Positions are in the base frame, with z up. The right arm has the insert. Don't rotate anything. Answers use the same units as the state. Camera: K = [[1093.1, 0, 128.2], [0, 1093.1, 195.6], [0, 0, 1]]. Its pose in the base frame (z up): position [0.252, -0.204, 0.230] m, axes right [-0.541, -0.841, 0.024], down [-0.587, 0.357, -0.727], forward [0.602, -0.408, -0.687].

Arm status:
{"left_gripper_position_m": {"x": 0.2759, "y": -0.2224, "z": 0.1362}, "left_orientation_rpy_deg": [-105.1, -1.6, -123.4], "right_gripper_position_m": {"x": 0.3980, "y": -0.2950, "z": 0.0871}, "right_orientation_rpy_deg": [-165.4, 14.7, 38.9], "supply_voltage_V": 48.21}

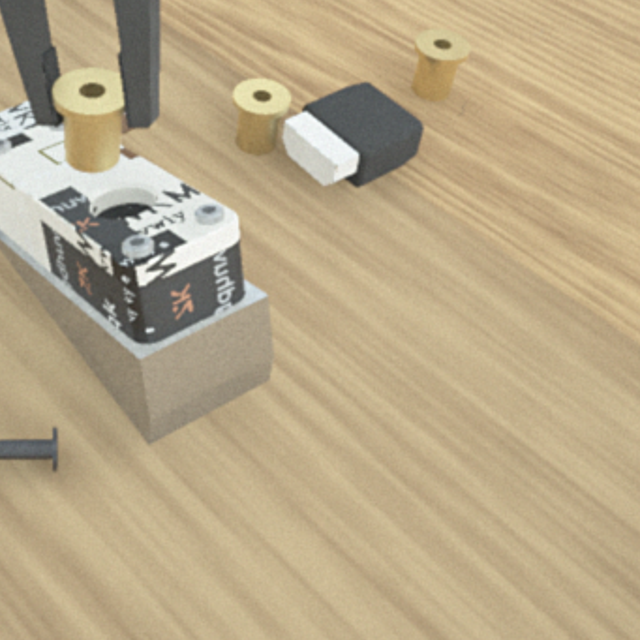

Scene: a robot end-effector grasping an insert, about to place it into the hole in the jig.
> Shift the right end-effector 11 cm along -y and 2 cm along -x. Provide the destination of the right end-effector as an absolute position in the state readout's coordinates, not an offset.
{"x": 0.3780, "y": -0.4050, "z": 0.0871}
